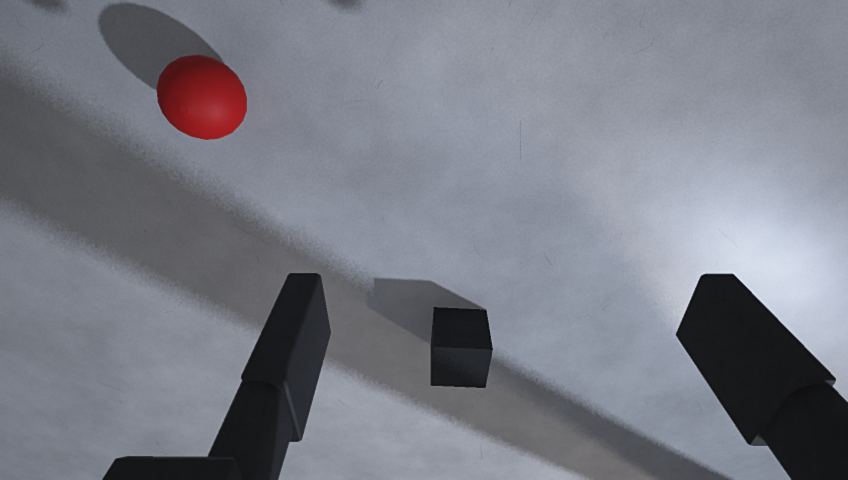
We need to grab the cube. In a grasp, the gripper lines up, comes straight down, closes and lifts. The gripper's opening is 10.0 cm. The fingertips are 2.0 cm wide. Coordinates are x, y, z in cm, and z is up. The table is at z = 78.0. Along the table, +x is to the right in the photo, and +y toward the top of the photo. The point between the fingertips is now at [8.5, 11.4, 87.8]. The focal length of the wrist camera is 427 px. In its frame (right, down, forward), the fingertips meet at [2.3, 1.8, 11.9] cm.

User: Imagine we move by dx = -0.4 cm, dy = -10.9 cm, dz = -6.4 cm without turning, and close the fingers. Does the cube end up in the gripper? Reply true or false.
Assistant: false

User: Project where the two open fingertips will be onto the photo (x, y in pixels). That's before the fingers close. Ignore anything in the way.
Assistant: [367, 377] and [552, 378]

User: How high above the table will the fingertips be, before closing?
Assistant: 3.4 cm

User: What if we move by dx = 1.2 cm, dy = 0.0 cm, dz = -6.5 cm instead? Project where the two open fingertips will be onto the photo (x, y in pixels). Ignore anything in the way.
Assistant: [389, 198] and [635, 198]

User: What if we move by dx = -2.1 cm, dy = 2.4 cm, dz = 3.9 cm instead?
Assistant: [144, 348] and [721, 350]

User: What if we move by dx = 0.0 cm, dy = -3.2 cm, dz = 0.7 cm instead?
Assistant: [334, 398] and [663, 400]

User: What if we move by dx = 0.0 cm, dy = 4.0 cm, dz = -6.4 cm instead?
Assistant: [350, 100] and [632, 99]

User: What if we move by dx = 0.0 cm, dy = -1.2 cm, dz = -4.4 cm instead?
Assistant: [354, 252] and [617, 252]

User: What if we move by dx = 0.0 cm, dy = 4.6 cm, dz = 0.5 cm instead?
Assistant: [295, 158] and [772, 157]

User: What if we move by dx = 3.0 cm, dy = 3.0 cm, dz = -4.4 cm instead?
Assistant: [433, 146] and [741, 144]
